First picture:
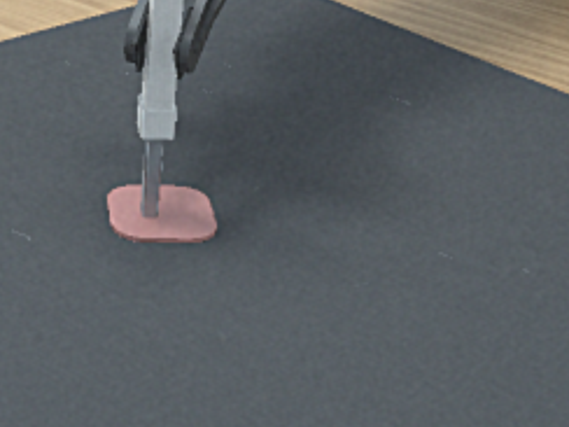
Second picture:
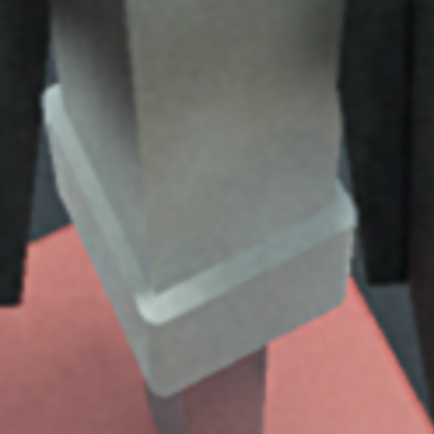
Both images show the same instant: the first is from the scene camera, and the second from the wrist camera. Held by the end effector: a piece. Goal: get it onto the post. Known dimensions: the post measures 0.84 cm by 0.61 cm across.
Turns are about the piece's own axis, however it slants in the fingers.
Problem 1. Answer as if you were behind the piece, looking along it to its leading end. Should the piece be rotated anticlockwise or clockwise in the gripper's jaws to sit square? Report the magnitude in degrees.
24° clockwise

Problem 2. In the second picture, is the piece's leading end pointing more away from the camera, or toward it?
away

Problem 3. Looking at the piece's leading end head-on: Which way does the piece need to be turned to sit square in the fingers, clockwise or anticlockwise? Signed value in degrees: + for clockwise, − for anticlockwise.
-24
